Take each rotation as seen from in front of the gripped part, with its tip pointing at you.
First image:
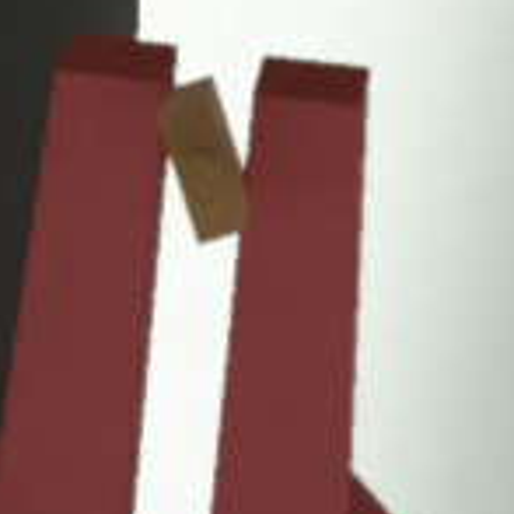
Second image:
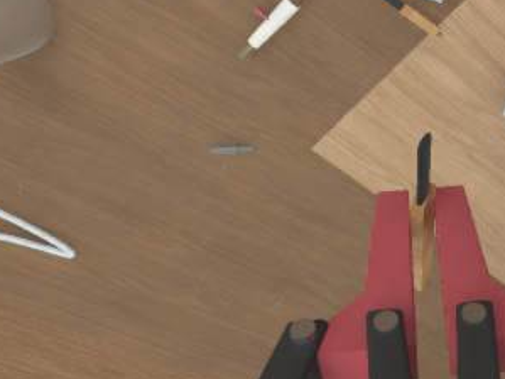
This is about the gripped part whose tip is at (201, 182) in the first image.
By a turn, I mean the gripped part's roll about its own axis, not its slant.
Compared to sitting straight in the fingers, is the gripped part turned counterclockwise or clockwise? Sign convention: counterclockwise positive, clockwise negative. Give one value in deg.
24

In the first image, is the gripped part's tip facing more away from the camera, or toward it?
Toward

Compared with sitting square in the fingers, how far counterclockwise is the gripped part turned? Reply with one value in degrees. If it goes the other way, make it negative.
24

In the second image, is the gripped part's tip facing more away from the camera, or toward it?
Away
